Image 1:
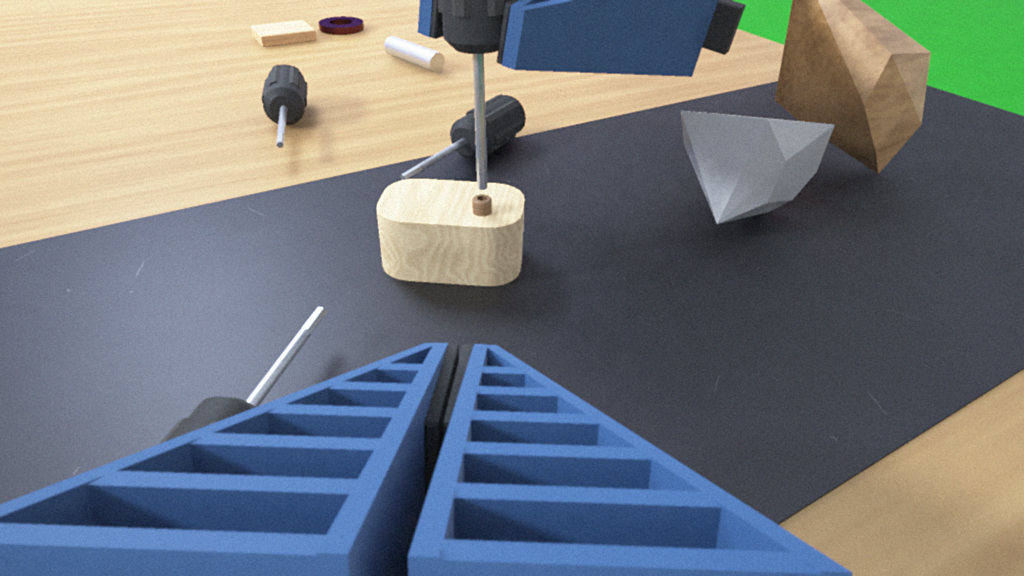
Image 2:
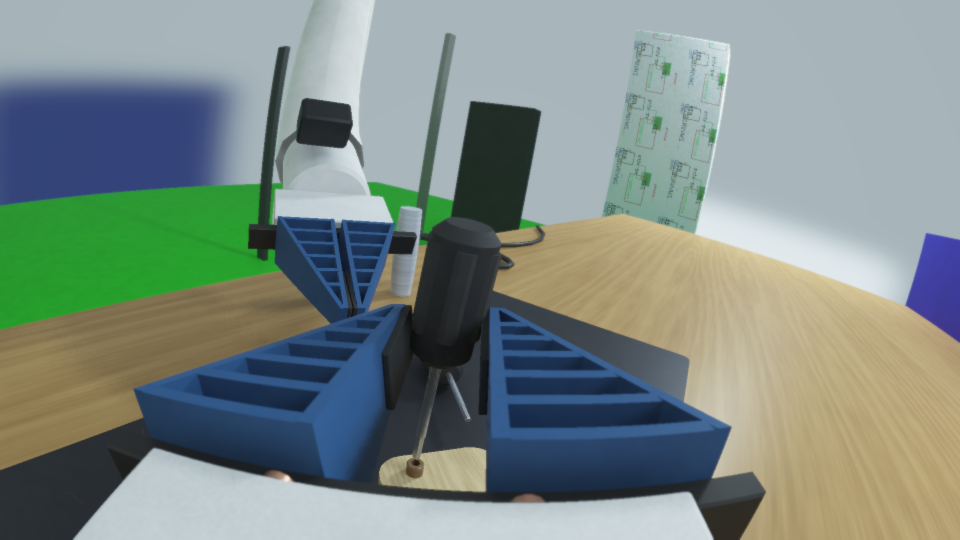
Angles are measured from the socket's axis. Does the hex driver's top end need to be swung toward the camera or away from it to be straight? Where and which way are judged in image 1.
The top end needs to be swung toward the camera.
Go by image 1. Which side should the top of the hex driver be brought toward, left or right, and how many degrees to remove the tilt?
Right, 2°
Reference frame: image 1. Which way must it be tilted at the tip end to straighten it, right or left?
left
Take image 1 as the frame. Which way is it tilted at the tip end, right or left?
right
